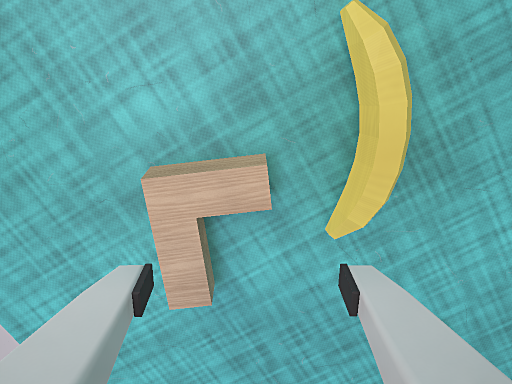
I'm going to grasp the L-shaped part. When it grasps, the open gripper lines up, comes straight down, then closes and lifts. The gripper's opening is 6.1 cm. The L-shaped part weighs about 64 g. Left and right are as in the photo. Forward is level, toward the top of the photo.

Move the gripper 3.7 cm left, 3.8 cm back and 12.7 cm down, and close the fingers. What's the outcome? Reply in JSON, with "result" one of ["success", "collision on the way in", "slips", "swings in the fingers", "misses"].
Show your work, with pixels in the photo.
Open fingertips: [144, 221] and [238, 222]
Their height above the table: 1.5 cm
Way in: clear.
The fingers overlap it by 1.2 cm from their tips.
Width at the pads: 2.9 cm
Once gripped, the pads press on it about 5° from head-on.
Weight: about 64 g
Center of mass: [197, 219], 1.3 cm horizontally from the middle of where it's gripped
The pads can hold that.
Answer: {"result": "success"}

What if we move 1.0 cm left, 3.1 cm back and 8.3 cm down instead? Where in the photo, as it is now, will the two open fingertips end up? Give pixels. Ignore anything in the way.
[173, 242] and [285, 242]
